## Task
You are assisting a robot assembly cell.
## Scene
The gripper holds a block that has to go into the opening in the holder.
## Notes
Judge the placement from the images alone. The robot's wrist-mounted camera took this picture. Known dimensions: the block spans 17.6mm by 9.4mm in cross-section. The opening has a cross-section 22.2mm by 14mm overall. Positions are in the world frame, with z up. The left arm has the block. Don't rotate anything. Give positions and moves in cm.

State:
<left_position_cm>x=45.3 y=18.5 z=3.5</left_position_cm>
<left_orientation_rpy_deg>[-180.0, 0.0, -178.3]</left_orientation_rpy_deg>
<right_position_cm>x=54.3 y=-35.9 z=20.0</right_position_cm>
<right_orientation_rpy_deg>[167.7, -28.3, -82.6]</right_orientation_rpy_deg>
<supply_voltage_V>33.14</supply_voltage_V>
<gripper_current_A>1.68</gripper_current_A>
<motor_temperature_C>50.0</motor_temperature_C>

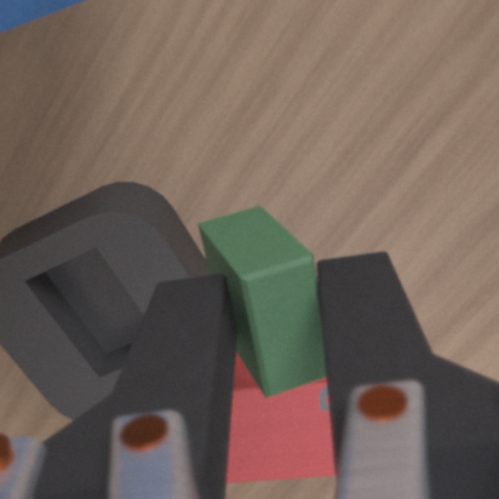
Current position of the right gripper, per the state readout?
x=54.3 y=-35.9 z=20.0

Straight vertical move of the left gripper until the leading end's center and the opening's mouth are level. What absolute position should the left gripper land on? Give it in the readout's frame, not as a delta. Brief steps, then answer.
Now at x=45.3 y=18.5 z=3.5
Move by x=0.0 y=0.0 z=-1.0
x: 45.3 + 0.0 = 45.3
y: 18.5 + 0.0 = 18.5
z: 3.5 - 1.0 = 2.5
Answer: x=45.3 y=18.5 z=2.5

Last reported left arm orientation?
[-180.0, 0.0, -178.3]

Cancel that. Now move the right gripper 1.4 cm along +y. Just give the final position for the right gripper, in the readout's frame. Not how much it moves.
x=54.3 y=-34.5 z=20.0
